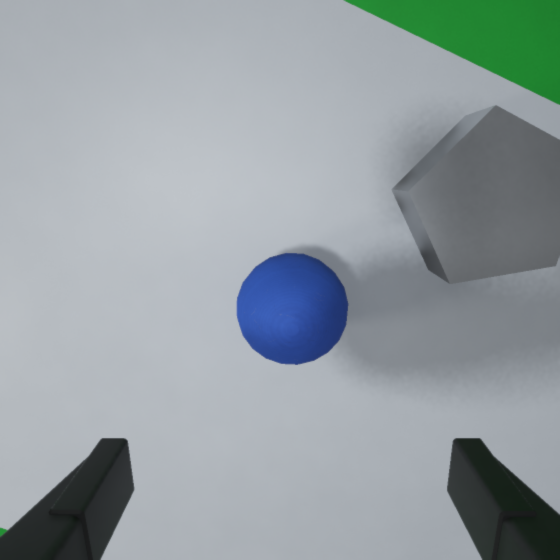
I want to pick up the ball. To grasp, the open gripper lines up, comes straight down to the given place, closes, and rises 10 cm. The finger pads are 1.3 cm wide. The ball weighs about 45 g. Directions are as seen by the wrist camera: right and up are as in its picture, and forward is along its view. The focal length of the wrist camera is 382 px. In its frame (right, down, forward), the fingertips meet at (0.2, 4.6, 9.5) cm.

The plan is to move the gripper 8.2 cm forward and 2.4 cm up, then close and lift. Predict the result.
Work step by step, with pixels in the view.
Open fingertips: (200, 328) and (370, 327)
Their height above the table: 3.2 cm
Way in: clear.
The fingers overlap it by 2.0 cm from their tips.
Width at the pads: 4.9 cm
Once gripped, the pads press on it about 10° from head-on.
Weight: about 45 g
Center of mass: (292, 308), 0.7 cm horizontally from the middle of where it's gripped
The pads can hold that.
Answer: It's held firmly, and lifts cleanly.
